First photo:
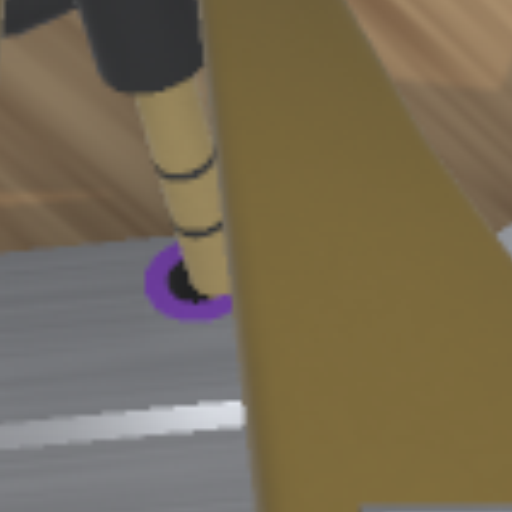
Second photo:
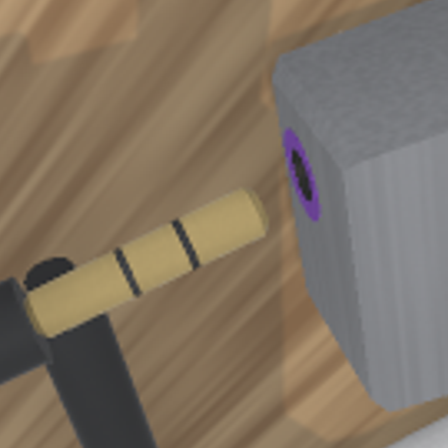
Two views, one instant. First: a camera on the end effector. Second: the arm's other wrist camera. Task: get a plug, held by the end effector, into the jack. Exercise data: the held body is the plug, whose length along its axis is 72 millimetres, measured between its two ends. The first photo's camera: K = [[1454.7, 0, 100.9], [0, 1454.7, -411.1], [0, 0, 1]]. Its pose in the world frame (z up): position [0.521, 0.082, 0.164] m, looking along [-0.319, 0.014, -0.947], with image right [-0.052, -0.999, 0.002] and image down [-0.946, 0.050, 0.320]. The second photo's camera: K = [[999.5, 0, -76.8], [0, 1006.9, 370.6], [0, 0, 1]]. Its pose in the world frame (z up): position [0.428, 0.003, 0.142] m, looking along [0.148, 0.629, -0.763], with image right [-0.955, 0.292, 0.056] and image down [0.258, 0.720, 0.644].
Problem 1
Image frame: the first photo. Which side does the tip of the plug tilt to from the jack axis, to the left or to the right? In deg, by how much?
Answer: 7° right
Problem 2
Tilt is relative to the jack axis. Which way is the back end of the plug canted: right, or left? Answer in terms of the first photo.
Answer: It's canted left.
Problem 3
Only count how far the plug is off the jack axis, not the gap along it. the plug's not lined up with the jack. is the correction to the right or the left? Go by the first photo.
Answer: to the left
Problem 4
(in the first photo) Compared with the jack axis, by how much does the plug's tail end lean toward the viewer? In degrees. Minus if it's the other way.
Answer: 2
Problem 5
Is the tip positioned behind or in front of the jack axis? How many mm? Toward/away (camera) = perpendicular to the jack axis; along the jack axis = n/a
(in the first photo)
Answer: 7 mm in front
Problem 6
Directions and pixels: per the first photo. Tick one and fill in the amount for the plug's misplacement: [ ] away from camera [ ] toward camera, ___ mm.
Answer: Toward camera, 7 mm
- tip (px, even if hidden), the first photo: (220, 278)
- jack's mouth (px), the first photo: (197, 279)
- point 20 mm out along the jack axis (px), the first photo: (178, 132)
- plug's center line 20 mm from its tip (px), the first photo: (177, 131)
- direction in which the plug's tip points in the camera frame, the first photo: [0.25, 0.90, 0.35]
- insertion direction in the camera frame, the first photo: [0.12, 0.94, 0.32]
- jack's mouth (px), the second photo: (301, 175)
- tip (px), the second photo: (261, 207)
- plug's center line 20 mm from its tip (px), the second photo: (105, 283)
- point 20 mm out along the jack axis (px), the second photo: (144, 229)
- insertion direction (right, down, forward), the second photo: [0.93, -0.31, -0.19]
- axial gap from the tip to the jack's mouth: 7 mm
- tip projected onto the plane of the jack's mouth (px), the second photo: (320, 187)
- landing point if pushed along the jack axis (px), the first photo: (227, 329)
